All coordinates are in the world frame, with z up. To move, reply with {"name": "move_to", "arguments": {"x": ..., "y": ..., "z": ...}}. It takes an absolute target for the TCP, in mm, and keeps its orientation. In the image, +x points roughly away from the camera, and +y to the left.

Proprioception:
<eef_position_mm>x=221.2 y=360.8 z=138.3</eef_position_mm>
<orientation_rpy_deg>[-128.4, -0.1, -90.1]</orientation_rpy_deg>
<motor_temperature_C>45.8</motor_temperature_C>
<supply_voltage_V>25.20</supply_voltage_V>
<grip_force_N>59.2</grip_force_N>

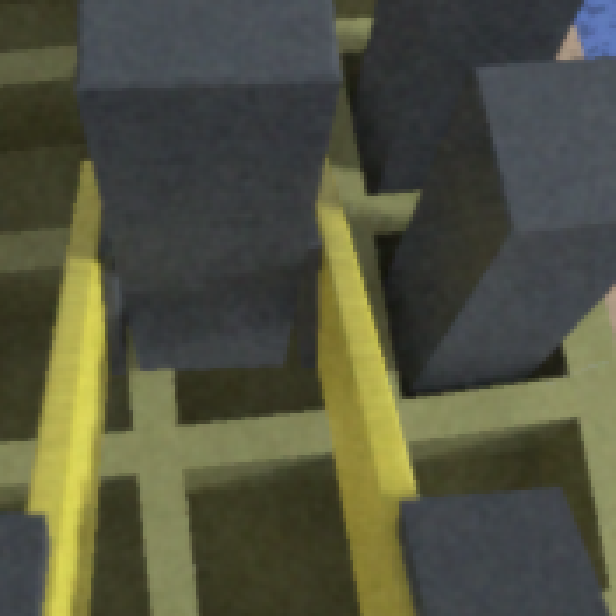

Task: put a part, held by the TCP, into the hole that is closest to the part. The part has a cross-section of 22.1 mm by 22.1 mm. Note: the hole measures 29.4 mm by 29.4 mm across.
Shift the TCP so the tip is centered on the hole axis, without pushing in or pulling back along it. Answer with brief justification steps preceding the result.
Now at x=221.2 y=360.8 z=138.3
Move by x=-2.3 y=-7.8 z=0.0
x: 221.2 - 2.3 = 218.9
y: 360.8 - 7.8 = 353.0
z: 138.3 + 0.0 = 138.3
=> {"name": "move_to", "arguments": {"x": 218.9, "y": 353.0, "z": 138.3}}
